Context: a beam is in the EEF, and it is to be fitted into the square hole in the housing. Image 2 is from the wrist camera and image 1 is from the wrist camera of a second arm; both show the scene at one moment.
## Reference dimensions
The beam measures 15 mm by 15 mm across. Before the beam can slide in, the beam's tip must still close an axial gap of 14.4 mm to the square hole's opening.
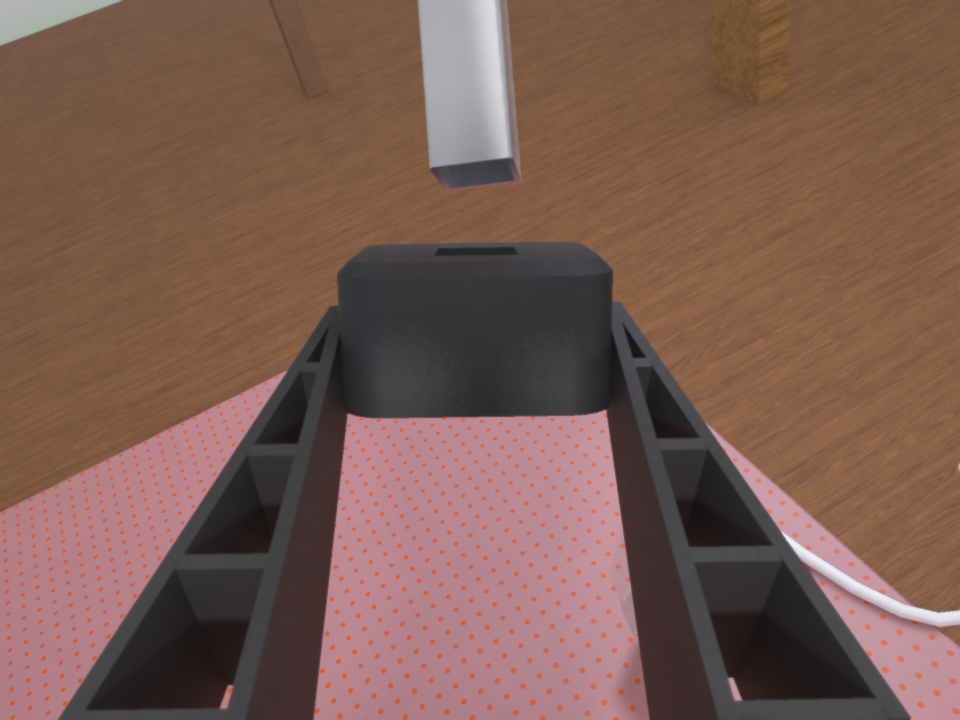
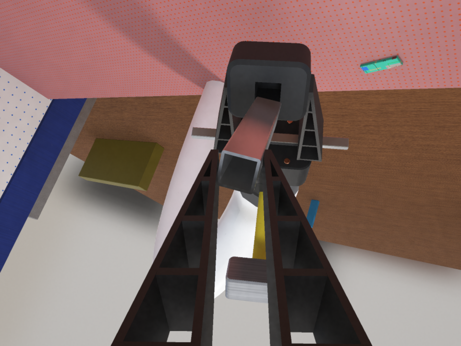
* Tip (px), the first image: x=477, y=175
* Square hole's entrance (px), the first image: x=476, y=251
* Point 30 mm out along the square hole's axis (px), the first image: x=474, y=87
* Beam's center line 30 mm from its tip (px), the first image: x=465, y=19
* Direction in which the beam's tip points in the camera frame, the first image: [0.07, 0.99, -0.09]
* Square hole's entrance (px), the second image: x=267, y=94
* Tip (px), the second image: x=266, y=111
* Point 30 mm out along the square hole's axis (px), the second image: x=263, y=122
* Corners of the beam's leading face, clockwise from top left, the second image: x=256, y=96, x=281, y=102, x=275, y=127, x=250, y=120
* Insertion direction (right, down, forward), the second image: [0.15, -0.66, 0.73]
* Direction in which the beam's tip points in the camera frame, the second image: [0.20, -0.39, 0.90]
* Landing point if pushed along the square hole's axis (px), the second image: x=267, y=98
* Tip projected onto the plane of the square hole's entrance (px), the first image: x=478, y=252
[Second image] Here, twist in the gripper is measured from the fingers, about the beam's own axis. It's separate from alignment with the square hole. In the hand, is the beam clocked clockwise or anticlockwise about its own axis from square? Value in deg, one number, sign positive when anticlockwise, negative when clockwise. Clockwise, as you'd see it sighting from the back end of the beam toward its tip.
-12
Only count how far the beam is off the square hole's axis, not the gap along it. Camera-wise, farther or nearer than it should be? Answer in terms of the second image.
Farther
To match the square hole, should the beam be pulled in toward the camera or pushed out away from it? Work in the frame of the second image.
Pulled in
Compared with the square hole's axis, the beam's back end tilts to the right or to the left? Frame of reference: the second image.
Left
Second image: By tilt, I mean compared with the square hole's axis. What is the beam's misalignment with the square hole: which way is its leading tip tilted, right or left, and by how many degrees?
Right, 5 degrees
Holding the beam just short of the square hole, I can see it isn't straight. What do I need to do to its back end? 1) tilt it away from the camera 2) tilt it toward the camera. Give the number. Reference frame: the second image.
1
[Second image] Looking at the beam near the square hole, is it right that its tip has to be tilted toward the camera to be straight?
Yes
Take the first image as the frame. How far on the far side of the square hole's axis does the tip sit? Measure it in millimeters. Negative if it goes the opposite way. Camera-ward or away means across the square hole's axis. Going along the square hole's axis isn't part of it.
-3.2
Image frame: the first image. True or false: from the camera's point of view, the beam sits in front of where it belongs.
True
